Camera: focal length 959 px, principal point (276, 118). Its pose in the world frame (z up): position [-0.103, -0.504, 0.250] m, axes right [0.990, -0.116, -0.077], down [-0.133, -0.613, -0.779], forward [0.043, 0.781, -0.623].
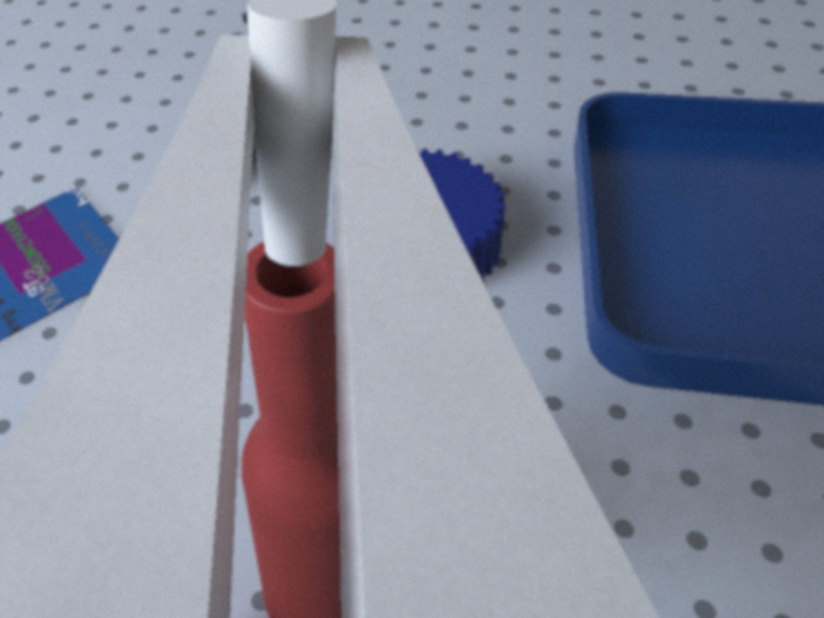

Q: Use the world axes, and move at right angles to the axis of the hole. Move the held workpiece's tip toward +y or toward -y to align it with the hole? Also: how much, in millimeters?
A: +y, 4 mm
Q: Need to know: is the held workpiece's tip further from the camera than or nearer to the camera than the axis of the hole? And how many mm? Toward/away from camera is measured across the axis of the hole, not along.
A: nearer, 4 mm
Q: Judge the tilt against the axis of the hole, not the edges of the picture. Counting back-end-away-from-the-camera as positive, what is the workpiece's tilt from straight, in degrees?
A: 11 degrees
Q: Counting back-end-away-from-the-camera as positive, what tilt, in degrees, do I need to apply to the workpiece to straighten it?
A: -11 degrees
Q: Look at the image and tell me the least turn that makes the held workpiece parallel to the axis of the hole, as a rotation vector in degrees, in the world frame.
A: [10, -4, 0]
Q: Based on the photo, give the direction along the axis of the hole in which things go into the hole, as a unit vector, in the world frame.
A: [0.00, 0.00, -1.00]
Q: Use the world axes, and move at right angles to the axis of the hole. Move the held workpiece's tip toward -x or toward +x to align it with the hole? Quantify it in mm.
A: -x, 1 mm
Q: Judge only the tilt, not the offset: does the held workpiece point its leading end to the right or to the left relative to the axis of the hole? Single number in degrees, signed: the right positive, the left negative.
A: -4
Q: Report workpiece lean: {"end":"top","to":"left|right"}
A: {"end":"top","to":"right"}
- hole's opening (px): (291, 270)
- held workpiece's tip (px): (295, 247)
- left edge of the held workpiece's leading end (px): (265, 248)
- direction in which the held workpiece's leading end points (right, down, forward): [0.02, 0.88, 0.47]
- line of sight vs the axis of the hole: 42 degrees
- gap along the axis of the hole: 10 mm
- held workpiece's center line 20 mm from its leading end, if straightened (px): (287, 158)
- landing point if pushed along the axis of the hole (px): (299, 287)
